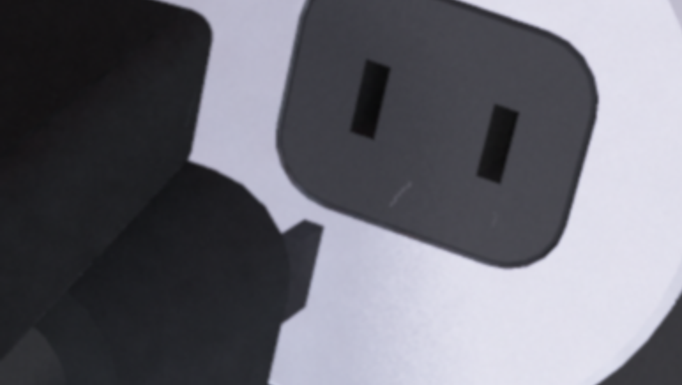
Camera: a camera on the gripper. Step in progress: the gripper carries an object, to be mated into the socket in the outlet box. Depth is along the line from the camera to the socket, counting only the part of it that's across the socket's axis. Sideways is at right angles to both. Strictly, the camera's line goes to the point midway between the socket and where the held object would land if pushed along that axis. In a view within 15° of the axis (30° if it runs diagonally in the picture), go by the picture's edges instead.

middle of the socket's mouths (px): (433, 121)
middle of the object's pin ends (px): (224, 232)
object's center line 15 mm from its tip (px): (113, 295)
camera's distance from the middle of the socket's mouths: 16.5 cm
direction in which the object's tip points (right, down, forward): [0.18, -0.29, 0.94]
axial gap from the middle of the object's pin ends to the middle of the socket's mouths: 41 mm
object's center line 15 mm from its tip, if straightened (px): (113, 298)
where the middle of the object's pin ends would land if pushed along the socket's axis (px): (427, 110)
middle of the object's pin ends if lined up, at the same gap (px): (232, 247)
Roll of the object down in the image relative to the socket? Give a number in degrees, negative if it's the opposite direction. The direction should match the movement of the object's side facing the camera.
0
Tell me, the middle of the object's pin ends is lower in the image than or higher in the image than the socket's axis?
higher
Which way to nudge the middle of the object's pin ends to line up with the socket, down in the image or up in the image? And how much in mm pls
1 mm down
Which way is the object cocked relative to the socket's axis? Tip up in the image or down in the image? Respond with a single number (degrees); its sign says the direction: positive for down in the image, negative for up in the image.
+1
